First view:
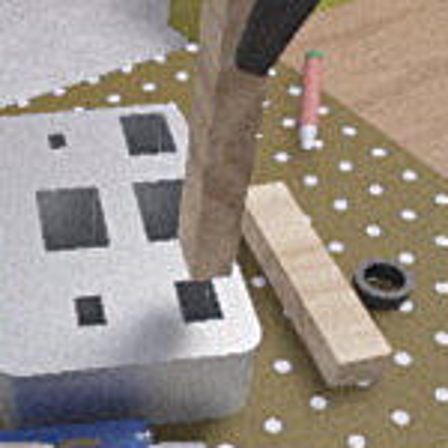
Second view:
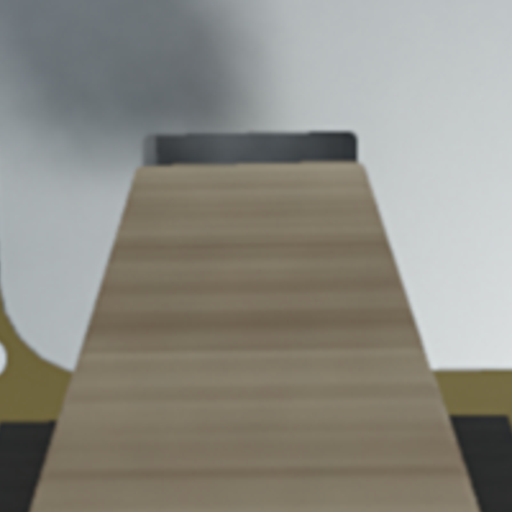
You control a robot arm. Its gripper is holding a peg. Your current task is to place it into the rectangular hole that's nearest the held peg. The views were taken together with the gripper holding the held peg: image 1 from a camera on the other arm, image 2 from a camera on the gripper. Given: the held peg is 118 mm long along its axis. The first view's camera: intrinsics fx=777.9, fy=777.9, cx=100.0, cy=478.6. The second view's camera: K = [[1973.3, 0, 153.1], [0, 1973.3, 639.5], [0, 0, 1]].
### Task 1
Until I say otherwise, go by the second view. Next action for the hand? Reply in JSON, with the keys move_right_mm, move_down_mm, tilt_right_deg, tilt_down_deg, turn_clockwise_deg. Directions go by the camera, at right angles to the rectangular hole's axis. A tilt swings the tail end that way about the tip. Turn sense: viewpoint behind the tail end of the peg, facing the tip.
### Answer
{"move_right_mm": 0.0, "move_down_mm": 0.1, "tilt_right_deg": 0, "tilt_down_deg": 0, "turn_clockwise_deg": 0}
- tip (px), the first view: (204, 257)
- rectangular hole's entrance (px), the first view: (198, 299)
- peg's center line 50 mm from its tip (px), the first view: (222, 131)
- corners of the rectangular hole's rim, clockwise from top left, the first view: (172, 280), (212, 276), (226, 319), (184, 324)
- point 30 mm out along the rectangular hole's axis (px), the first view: (207, 237)
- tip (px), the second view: (250, 240)
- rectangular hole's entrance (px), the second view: (250, 205)
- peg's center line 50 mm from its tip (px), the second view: (251, 364)
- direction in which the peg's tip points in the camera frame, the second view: [0.04, -0.39, 0.92]
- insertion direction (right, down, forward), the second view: [0.04, -0.39, 0.92]
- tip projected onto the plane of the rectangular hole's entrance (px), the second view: (250, 204)
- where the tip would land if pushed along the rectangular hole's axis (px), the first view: (198, 299)
